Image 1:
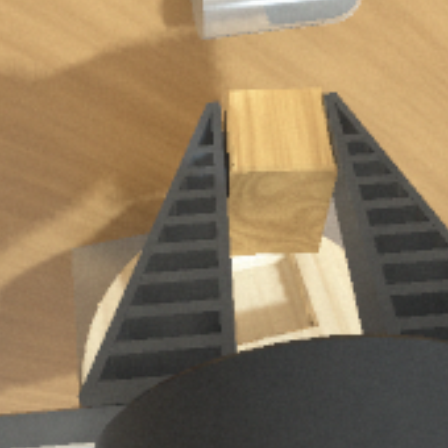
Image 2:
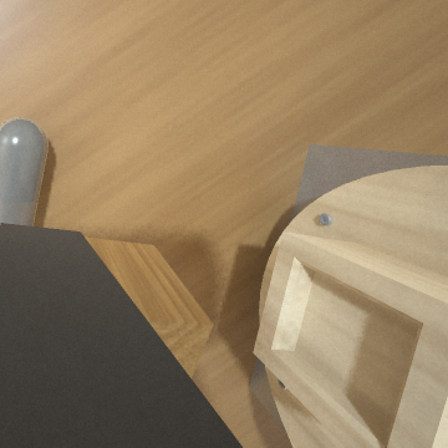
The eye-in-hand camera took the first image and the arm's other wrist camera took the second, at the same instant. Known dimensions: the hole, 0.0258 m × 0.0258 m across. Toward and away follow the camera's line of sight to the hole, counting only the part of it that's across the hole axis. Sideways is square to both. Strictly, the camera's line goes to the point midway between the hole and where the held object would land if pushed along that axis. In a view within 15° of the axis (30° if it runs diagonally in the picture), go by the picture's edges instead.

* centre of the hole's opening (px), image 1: (262, 293)
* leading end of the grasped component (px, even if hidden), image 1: (267, 214)
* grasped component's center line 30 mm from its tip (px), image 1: (275, 147)
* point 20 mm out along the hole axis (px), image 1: (265, 257)
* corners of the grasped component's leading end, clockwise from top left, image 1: (225, 181), (302, 179), (313, 251), (229, 254)
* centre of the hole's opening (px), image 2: (331, 339)
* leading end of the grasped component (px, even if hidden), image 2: (166, 323)
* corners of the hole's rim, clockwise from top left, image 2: (296, 262), (413, 324), (378, 444), (275, 348)
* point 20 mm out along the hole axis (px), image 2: (254, 329)
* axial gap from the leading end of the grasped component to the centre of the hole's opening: 4.20 cm
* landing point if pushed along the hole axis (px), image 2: (333, 343)
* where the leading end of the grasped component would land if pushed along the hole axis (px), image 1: (261, 295)
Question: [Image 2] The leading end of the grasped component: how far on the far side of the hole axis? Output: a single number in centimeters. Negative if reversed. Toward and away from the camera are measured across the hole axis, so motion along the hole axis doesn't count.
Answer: -0.03
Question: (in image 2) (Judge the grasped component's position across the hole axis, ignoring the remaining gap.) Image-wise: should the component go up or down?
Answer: Up
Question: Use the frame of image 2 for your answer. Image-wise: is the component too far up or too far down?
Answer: Too far down
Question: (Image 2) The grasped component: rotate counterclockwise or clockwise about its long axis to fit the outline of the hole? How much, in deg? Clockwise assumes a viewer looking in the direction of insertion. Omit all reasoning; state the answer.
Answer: counterclockwise, 10 degrees
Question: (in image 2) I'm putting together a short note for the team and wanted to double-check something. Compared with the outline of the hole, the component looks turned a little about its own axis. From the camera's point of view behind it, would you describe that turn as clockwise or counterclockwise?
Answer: Clockwise
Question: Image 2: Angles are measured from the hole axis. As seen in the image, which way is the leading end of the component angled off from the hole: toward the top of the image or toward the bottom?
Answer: top
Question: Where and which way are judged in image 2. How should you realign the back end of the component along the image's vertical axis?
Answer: Tilt it up
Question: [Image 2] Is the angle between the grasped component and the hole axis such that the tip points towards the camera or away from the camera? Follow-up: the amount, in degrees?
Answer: away, 4 degrees
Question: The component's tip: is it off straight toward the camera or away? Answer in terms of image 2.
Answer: Away, by 4°.
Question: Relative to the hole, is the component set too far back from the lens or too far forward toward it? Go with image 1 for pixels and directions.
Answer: Too far forward toward the lens, 0.9 mm.
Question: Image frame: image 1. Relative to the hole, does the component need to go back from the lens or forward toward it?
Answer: Back from the lens, 0.9 mm.
